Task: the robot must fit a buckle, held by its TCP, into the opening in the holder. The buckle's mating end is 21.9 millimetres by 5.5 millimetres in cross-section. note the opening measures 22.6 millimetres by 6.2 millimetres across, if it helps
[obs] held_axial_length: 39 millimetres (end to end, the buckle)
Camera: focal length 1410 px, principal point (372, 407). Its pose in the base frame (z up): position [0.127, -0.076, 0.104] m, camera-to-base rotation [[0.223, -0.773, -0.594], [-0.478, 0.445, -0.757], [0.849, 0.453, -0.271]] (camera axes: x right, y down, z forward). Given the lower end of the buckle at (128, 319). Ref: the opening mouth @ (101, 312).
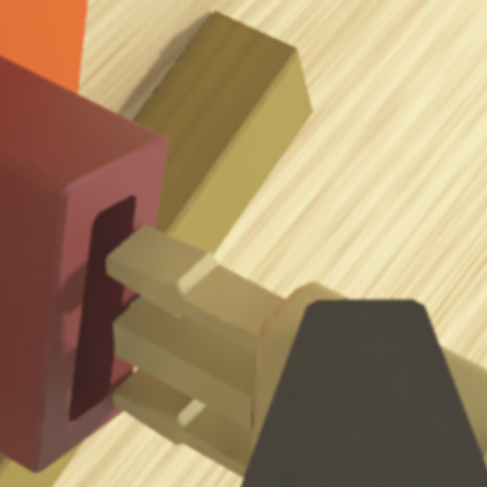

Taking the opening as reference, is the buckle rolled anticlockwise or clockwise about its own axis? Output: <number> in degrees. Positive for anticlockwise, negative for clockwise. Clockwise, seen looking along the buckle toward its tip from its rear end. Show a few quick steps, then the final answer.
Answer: Across its tip, its midline runs from (110, 336) to (147, 302)
Matched to the opening, that would run from (110, 331) to (146, 307)
So it's rolled about 13° anticlockwise
Answer: +13

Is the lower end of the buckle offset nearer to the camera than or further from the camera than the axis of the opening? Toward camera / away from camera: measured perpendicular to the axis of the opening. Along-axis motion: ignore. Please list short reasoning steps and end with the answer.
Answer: Tip at (128, 319), opening at (101, 312)
Gap along the axis ≈ 0.1 mm
Pushed straight in, it lands at (127, 318)
Its miss has a component of 25.8 px further from the camera
Scale that way ≈ 5.05 px/mm
Offset = 25.8 / 5.05 = 5.1 mm
Answer: further

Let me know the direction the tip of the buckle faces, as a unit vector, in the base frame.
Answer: [0.00, 0.00, -1.00]

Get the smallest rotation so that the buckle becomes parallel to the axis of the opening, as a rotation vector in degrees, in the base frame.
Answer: [0, 0, 0]

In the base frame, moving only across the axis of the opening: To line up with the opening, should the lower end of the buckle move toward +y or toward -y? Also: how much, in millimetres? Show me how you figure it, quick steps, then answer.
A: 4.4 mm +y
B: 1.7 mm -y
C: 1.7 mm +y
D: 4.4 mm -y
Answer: Move toward the bottom of the picture ≈ 0.7 mm, along [-0.77, 0.64, 0.00]
Move further from the camera ≈ -5.1 mm, along [-0.64, -0.77, 0.00]
y: 0.7 × 0.64 + -5.1 × -0.77 = 4.4 mm
Answer: A

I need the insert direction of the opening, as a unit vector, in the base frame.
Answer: [0.00, 0.00, -1.00]

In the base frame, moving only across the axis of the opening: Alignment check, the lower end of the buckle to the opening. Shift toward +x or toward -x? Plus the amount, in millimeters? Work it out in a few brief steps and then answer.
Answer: Move toward the bottom of the picture ≈ 0.7 mm, along [-0.77, 0.64, 0.00]
Move further from the camera ≈ -5.1 mm, along [-0.64, -0.77, 0.00]
x: 0.7 × -0.77 + -5.1 × -0.64 = 2.7 mm
Answer: 2.7 mm +x

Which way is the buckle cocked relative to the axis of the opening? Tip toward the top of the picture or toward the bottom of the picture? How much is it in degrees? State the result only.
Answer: 0°
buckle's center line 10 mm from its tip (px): (218, 367)
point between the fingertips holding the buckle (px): (366, 410)
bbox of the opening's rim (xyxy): [67, 191, 138, 426]
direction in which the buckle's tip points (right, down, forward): [-0.85, -0.45, 0.27]
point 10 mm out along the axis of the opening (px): (193, 362)
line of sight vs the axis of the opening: 63°
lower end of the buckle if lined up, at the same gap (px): (102, 313)
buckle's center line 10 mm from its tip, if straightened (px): (218, 367)
